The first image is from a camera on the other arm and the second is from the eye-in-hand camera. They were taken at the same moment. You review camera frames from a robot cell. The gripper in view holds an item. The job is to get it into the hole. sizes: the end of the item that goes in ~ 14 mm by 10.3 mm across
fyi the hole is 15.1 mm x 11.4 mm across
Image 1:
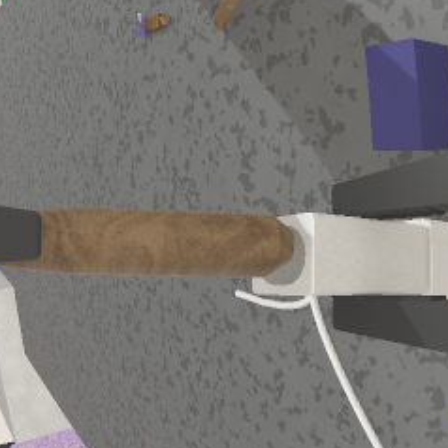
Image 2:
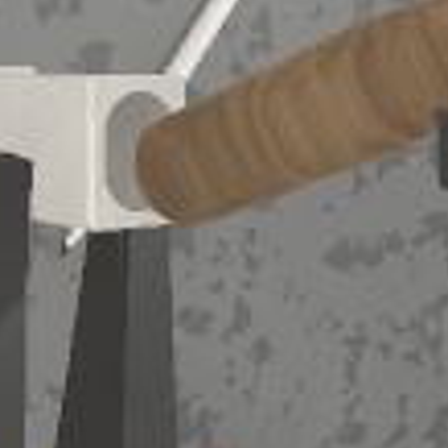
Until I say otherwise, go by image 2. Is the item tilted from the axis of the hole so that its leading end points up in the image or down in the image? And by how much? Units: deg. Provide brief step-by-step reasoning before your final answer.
Leading end at (156, 182)
30 mm back along its center line: (328, 109)
If it were straight, that would be at (336, 202)
The difference has a component of 92.4 px up in the image
At about 9.53 px/mm, that's 92.4 / 9.53 = 9.7 mm
Its tail end leans asin(9.7 / 30) = 19° that way, so its leading end points down in the image
Final answer: 19° down

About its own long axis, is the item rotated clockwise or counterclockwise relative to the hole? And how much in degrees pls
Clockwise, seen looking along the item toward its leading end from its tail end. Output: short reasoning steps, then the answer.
Across its leading end, its midline runs from (141, 152) to (171, 212)
Matched to the hole, that would run from (149, 150) to (163, 215)
So it's rolled about 19° counterclockwise
Final answer: 19° counterclockwise

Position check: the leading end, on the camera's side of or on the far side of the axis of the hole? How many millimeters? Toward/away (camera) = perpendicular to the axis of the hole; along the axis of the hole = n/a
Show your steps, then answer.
Image 2: leading end at (156, 182), hole at (140, 151)
Image 1: leading end at (286, 247), hole at (279, 255)
Let g be the gap along the axis, d the offset away from image 2's camera, and s the offset downward in image 2
s ≈ 3.7 mm
In image 2 it looks 2.3 mm out along the axis: 0.63 g + 0.78 d - 0.02 s = 2.3
In image 1 it looks -1.3 mm out along the axis: 0.77 g - 0.04 d - 0.63 s = -1.3
Solving: g = 1.4 mm, d = 1.9 mm
Final answer: 1.9 mm to the far side
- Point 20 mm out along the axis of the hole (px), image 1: (190, 253)
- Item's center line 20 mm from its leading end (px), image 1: (181, 243)
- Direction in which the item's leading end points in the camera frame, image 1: [0.99, 0.02, 0.15]
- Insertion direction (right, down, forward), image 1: [0.89, 0.00, 0.46]
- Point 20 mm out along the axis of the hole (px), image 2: (251, 160)
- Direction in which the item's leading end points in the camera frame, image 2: [-0.55, 0.31, 0.78]
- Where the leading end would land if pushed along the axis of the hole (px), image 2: (149, 182)
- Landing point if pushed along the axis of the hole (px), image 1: (292, 247)

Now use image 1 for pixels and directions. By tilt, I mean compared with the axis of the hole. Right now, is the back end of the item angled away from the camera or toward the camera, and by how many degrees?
Away from the camera, 19 degrees

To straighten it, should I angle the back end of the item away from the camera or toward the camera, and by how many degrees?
Toward the camera, 19 degrees
